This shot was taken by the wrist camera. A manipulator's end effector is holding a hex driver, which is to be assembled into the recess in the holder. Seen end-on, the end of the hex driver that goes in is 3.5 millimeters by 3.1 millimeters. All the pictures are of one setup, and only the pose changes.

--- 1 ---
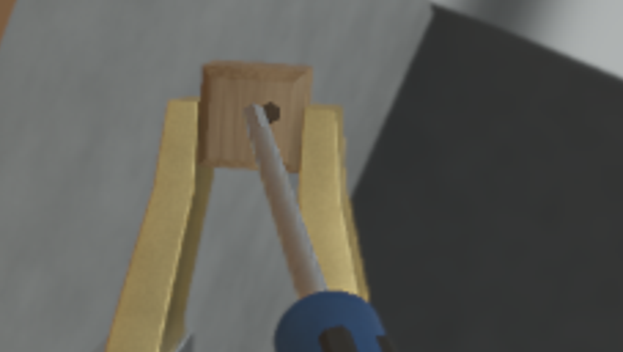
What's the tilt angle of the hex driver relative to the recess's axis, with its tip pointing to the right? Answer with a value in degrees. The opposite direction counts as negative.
-14

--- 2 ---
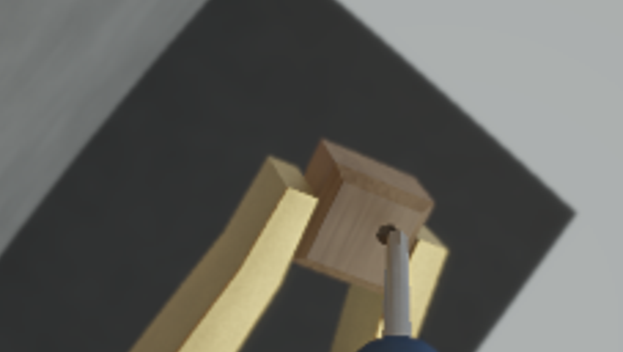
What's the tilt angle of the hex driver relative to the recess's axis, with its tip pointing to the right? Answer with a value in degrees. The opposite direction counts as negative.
13

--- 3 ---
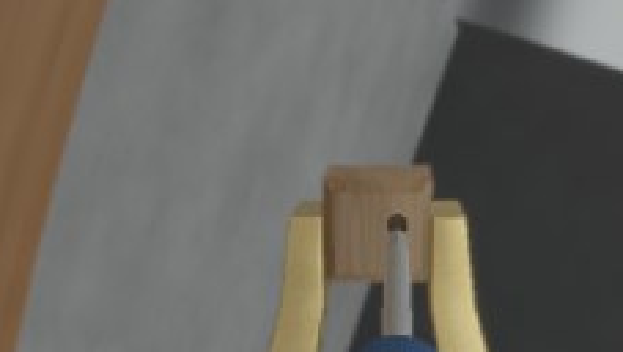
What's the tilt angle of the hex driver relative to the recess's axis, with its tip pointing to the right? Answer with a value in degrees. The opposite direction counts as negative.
0
